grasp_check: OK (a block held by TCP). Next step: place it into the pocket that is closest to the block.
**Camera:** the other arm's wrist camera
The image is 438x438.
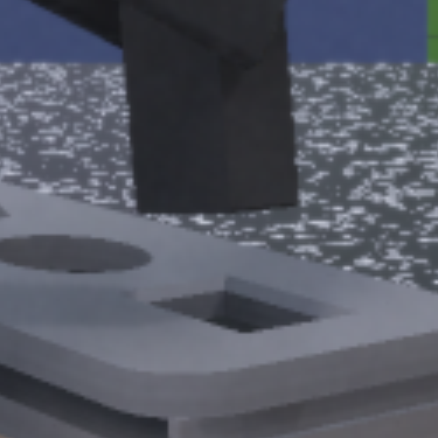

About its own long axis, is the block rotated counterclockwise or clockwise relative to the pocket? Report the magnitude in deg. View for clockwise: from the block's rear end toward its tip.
Clockwise, 0.9°
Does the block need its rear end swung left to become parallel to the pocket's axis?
No
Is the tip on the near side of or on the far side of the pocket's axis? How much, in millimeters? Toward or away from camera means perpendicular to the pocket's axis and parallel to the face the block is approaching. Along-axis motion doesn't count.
Can't tell exactly from this view: somewhere between 10.0 mm to the near side and 2.0 mm to the far side. I'd look again from closer, or from another side.
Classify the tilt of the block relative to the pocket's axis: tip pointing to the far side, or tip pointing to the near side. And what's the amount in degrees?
Near side, 7.6°
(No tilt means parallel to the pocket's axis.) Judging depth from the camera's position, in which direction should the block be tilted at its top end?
Toward the camera's position
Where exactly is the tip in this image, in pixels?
(216, 210)
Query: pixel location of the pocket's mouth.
(234, 302)
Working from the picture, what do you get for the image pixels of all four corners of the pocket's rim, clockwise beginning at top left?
(130, 293), (222, 278), (342, 312), (247, 329)
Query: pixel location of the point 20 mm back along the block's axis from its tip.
(205, 79)
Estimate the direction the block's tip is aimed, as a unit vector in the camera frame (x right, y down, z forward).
[0.07, 0.99, 0.09]
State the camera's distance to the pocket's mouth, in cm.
33.4 cm
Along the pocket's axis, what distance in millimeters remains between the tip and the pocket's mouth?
15.4 mm
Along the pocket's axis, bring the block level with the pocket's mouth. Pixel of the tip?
(219, 308)
